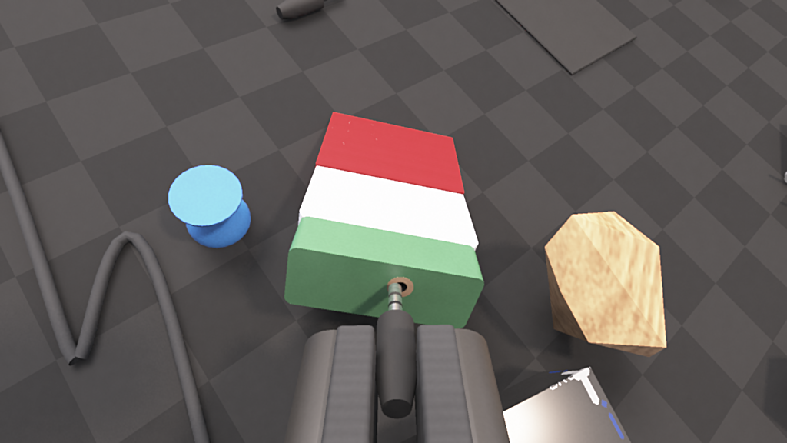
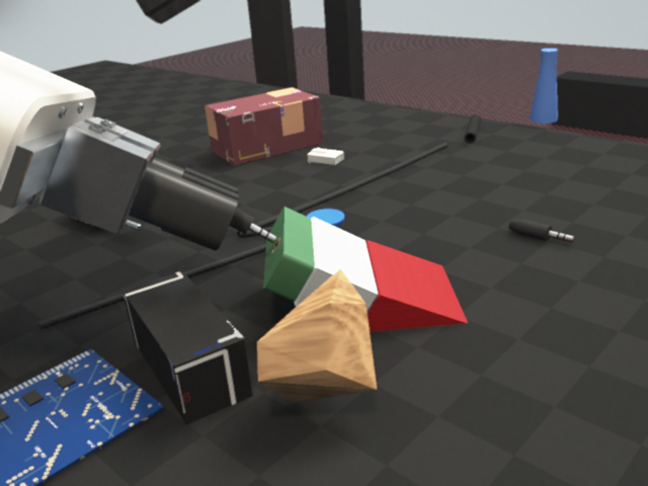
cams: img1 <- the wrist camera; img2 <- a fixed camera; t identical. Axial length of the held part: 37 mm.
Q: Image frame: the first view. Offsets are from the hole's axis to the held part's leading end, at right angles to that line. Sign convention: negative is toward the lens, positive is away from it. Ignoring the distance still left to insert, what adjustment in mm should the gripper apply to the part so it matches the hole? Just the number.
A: 1.3

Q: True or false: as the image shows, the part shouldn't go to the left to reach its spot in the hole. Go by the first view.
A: True

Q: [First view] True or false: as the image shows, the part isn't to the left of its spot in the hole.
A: False

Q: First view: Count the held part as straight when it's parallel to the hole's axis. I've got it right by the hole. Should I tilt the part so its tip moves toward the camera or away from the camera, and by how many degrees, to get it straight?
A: Tip toward the camera, 5°
